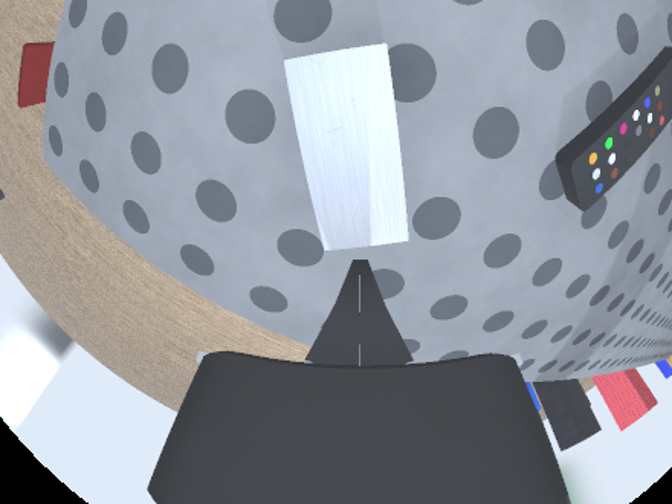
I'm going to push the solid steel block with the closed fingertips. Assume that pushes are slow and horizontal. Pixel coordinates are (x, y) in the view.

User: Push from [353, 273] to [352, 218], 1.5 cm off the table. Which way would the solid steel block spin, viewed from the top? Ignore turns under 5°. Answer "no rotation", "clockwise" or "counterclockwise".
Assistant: no rotation
